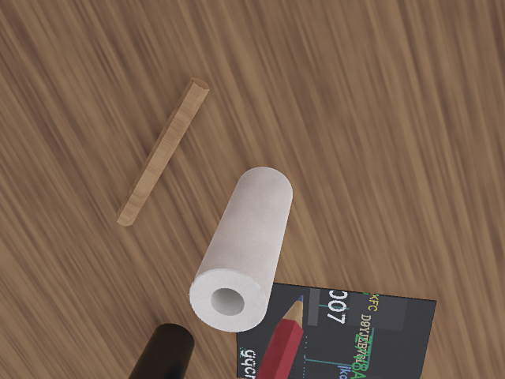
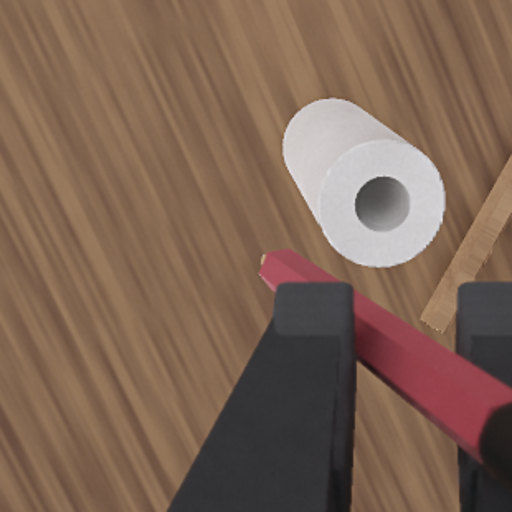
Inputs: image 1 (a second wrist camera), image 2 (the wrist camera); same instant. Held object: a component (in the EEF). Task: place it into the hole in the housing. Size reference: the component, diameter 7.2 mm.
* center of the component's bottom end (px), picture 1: (302, 296)
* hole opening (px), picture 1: (227, 302)
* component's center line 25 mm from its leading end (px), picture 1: (275, 366)
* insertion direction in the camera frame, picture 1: [0.17, -0.45, 0.88]
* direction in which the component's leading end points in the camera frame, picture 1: [0.32, -0.50, 0.81]
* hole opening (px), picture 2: (382, 204)
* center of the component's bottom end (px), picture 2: (263, 256)
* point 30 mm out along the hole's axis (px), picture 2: (418, 244)
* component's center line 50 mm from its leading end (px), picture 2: (350, 320)
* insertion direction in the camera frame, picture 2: [-0.20, -0.12, 0.97]
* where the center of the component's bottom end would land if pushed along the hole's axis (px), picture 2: (262, 252)
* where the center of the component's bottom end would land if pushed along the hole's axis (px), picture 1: (302, 289)
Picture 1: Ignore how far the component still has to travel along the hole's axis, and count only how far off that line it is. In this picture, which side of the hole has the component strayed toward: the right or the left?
It has strayed toward the right.
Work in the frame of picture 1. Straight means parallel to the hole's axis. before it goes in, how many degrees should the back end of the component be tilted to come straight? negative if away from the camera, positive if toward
+6°
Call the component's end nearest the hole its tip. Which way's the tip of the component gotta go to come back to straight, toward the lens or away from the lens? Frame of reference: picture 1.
Away
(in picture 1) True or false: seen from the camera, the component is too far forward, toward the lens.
True
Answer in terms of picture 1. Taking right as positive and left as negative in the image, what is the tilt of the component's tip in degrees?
8°
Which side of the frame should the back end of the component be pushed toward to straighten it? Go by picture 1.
Right
